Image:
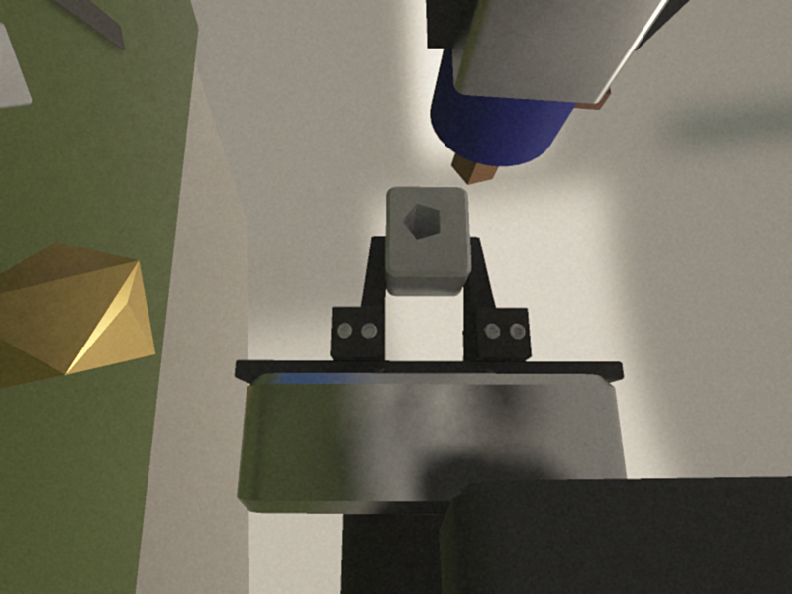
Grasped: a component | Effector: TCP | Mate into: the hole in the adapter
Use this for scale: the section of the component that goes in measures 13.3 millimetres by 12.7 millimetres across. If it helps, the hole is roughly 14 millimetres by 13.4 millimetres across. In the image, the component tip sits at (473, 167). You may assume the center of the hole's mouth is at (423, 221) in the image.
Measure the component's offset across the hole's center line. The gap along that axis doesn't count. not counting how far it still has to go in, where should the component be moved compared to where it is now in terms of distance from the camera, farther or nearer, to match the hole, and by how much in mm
nearer, 8.3 mm

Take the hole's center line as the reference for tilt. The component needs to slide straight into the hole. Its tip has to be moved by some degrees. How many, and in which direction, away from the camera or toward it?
4 degrees, away from the camera.

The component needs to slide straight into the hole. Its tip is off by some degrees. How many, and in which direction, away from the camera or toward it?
4 degrees, toward the camera.

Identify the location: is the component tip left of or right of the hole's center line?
Right

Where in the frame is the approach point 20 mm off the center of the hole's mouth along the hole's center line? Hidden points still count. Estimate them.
(427, 193)

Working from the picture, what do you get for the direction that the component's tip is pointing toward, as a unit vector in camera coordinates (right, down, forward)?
[-0.09, 0.33, 0.94]

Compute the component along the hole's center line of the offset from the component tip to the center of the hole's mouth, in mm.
26.4

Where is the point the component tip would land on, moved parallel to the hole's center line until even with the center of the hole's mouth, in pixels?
(460, 208)
